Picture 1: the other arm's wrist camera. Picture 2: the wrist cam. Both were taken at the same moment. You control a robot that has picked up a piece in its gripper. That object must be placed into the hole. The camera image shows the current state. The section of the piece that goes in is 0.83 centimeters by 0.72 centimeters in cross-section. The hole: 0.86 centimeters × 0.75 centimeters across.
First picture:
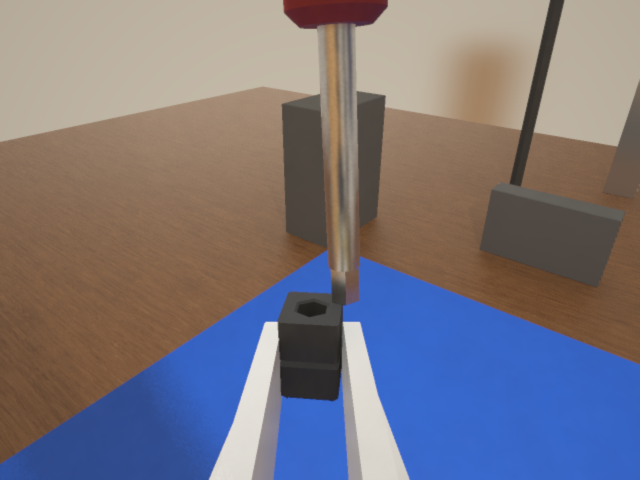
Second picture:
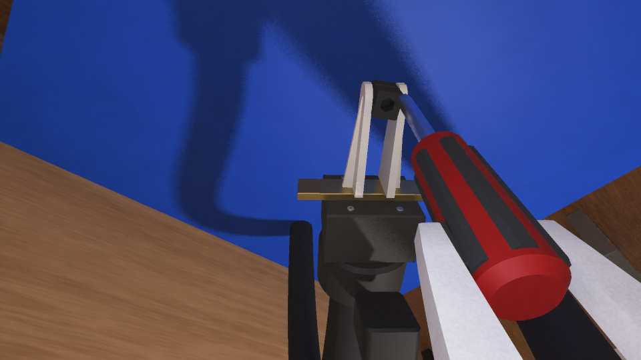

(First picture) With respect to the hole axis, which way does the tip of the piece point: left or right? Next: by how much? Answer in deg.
right, 3°
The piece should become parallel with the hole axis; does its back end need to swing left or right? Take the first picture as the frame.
right
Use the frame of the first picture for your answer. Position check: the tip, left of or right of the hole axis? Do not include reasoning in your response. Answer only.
right
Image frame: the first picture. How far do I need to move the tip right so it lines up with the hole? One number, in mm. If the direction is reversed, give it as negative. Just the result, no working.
-9
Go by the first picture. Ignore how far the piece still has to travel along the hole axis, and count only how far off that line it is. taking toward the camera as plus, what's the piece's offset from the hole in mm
-4 mm
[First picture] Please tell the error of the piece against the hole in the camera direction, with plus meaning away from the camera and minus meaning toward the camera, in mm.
+4 mm
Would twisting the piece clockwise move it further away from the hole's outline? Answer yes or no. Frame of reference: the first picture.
No
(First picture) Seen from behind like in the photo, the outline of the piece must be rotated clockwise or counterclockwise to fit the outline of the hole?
clockwise
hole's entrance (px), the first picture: [312, 307]
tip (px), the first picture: [345, 299]
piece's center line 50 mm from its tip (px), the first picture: [338, 105]
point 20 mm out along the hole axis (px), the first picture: [311, 235]
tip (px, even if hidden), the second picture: [404, 100]
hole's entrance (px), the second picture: [387, 105]
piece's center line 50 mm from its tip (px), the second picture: [426, 136]
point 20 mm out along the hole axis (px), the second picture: [395, 118]
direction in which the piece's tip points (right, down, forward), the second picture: [0.01, -0.54, 0.84]
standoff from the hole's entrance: 0 mm
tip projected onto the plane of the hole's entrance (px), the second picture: [403, 99]
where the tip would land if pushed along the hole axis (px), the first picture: [345, 300]
